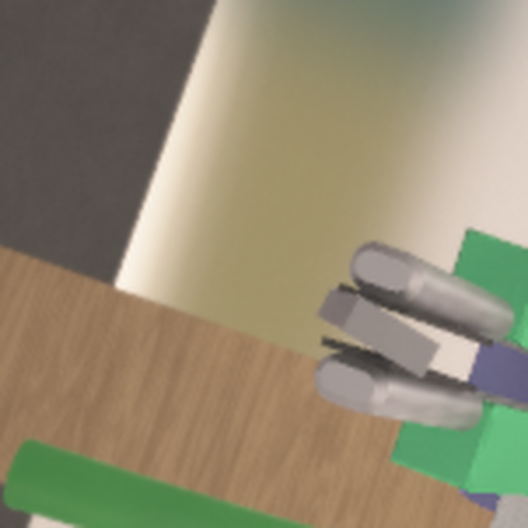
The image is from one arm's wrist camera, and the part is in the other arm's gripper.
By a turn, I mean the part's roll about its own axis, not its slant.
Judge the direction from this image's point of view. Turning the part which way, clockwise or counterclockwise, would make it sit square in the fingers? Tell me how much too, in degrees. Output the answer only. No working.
Counterclockwise, 11°
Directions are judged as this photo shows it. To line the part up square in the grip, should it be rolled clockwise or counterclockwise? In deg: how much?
Counterclockwise, 11°
